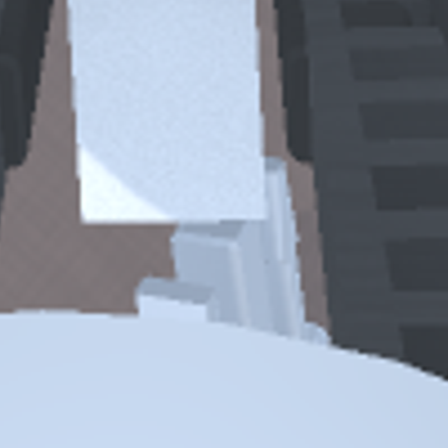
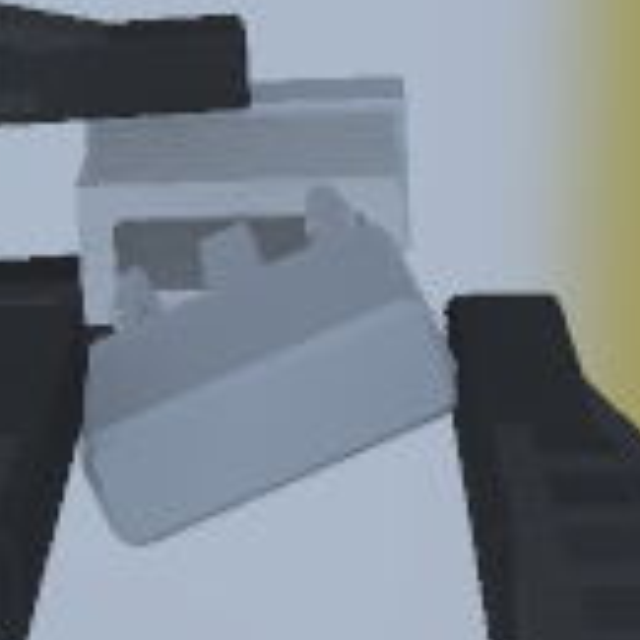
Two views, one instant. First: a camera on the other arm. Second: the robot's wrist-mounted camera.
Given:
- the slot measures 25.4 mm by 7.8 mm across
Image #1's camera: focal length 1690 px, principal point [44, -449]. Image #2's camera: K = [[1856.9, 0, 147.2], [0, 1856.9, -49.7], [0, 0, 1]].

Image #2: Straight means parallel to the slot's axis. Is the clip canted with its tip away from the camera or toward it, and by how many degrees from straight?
Tip away from the camera, 5°
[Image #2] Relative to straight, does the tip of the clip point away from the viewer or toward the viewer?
away
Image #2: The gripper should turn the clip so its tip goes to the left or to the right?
So the tip goes to the right.
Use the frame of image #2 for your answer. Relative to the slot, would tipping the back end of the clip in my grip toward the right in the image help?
No
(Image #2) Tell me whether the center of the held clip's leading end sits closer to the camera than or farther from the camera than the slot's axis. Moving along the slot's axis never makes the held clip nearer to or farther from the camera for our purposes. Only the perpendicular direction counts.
Closer
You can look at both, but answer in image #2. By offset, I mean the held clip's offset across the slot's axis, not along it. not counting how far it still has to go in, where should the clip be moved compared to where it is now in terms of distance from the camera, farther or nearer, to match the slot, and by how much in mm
farther, 2.7 mm
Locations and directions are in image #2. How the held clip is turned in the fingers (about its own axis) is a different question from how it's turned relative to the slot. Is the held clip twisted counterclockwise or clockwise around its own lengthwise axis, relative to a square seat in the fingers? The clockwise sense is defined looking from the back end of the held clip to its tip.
Counterclockwise
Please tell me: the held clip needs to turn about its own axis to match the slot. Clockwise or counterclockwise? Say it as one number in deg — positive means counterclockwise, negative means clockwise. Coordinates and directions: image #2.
-21
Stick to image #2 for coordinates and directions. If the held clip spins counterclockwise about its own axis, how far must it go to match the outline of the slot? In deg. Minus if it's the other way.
-21
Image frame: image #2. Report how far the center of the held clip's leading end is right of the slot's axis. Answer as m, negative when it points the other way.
-0.0004
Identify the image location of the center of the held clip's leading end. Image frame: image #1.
[213, 222]
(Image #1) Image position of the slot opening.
[177, 129]
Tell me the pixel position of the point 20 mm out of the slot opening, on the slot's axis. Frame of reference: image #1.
[189, 337]
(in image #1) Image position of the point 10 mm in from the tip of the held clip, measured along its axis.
[227, 318]
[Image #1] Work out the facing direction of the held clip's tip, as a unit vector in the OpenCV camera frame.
[-0.15, -0.97, -0.21]
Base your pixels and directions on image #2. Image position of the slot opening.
[240, 251]
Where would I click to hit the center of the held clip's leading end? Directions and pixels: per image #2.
[236, 259]
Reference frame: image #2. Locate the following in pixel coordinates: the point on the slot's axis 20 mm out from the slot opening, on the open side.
[232, 335]
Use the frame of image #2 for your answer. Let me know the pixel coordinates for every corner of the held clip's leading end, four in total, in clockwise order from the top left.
[117, 275], [327, 182], [355, 243], [146, 336]
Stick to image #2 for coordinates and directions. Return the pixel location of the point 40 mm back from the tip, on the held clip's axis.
[271, 421]
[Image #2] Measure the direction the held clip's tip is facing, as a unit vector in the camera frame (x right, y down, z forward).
[-0.02, -0.13, 0.99]
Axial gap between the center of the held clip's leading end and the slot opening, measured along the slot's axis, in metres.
0.0089 m
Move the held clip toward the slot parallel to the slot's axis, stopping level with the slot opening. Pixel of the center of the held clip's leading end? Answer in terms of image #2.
[239, 225]
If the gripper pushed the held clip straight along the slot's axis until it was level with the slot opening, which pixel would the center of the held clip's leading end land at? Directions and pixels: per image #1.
[208, 128]
